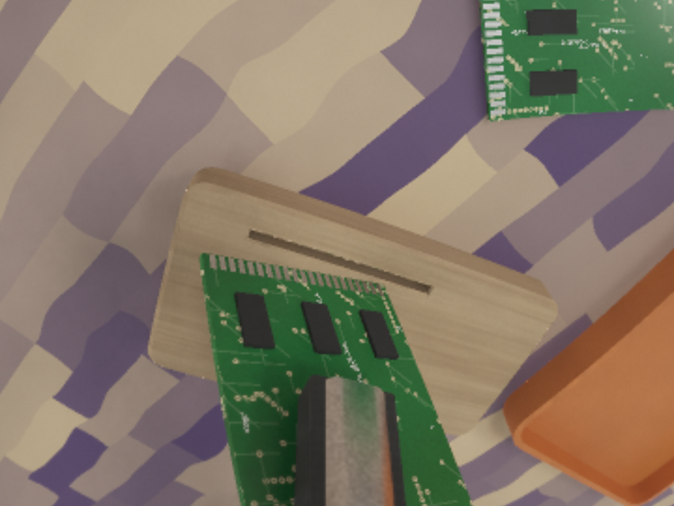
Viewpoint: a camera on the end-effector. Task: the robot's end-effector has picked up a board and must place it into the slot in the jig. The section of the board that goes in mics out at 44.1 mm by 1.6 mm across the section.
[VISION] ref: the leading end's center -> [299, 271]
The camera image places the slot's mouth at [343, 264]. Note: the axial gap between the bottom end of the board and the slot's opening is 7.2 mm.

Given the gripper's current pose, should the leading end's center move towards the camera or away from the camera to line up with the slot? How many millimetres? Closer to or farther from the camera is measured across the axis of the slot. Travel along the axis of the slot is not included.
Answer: 3.2 mm away
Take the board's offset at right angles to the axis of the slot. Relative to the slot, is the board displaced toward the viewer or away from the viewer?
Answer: Toward the viewer
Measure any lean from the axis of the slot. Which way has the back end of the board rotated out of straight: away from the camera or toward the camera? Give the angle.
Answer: Away from the camera, 18°
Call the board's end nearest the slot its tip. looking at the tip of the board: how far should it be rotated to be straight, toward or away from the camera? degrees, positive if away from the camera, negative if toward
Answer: +18°
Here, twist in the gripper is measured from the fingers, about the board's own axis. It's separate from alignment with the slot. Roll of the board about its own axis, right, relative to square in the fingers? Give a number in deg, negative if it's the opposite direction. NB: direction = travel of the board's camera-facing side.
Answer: +6
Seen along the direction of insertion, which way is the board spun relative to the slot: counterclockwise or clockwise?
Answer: It's spun clockwise.
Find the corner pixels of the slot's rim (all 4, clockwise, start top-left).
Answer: [250, 230], [431, 287], [427, 294], [247, 238]
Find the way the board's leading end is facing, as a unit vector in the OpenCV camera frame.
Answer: [-0.27, -0.78, 0.57]
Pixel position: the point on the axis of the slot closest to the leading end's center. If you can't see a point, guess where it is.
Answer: [345, 281]
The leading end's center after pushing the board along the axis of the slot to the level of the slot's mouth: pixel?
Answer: [299, 254]
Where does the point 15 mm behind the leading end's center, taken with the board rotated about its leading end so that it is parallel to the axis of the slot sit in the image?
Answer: [299, 313]
